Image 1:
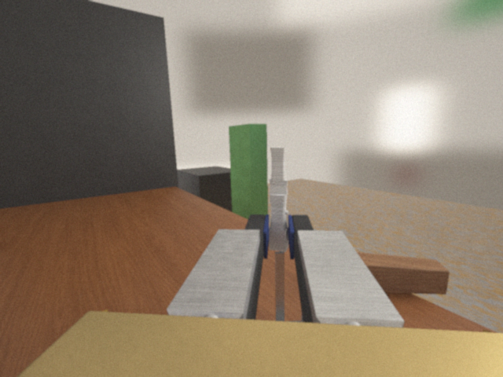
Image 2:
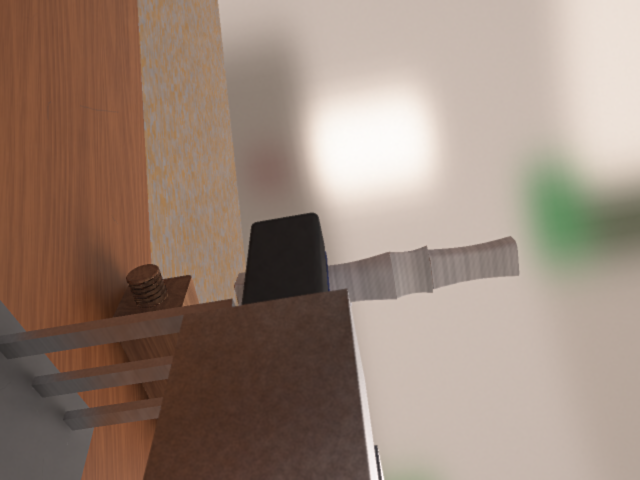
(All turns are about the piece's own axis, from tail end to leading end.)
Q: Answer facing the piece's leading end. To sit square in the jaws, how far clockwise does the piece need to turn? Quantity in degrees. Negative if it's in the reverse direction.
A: 14.8

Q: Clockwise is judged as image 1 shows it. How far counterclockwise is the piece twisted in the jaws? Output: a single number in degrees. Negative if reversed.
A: -14.8

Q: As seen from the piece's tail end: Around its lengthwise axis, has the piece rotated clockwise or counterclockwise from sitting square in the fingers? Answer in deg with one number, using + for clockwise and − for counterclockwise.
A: 14.8

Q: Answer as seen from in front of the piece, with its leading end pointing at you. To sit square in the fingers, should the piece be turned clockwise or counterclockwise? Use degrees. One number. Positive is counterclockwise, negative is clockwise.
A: -14.8
